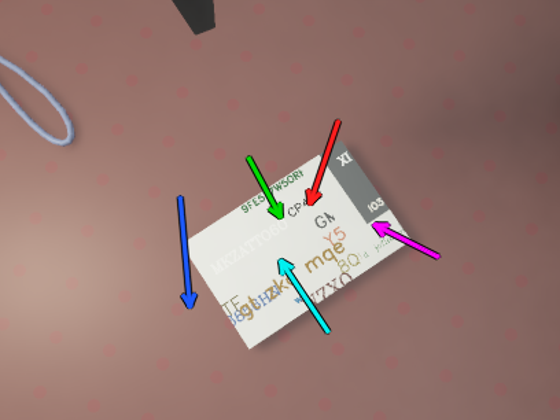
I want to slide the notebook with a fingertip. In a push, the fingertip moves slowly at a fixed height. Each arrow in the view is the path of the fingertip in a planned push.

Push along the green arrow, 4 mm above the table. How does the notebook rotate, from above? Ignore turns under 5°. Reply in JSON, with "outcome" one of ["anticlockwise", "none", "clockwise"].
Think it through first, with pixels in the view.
The push goes from [248, 158] to [280, 216].
In the view, it goes mostly down.
The center of mass is at [296, 243].
The push's line passes through the center of mass.
Pushing down, through the center of mass, slides it with almost no turn.
Answer: {"outcome": "none"}
